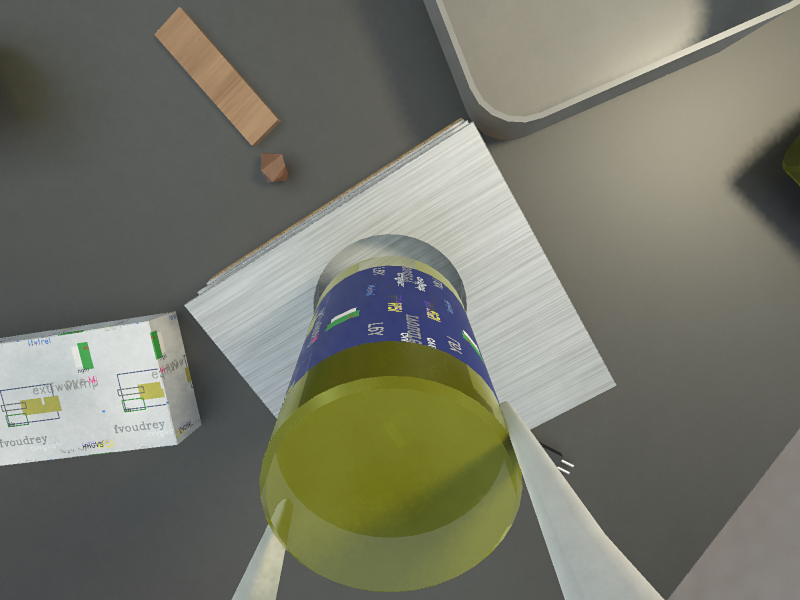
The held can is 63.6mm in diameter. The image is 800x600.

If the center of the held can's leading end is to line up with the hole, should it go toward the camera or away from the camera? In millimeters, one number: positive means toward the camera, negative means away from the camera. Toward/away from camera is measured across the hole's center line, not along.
-4.2
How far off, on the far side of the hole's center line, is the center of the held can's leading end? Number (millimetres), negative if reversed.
-4.2
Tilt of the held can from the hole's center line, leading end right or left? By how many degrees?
0°
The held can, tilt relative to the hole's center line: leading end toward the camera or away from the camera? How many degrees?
0°
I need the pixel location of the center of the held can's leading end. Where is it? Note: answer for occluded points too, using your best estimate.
(390, 328)
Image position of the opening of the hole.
(390, 309)
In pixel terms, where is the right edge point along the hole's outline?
(466, 310)
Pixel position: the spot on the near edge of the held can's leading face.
(390, 259)
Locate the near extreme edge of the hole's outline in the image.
(391, 234)
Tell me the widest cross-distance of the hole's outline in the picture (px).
153
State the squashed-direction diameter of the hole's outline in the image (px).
143
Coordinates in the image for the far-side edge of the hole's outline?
(389, 377)
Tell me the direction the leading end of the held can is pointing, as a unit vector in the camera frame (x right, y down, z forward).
[-0.02, -0.34, 0.94]
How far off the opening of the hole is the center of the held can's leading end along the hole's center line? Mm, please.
32.4 mm
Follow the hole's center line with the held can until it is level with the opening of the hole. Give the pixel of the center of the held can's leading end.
(390, 301)
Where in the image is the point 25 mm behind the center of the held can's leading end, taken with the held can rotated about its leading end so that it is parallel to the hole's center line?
(389, 354)
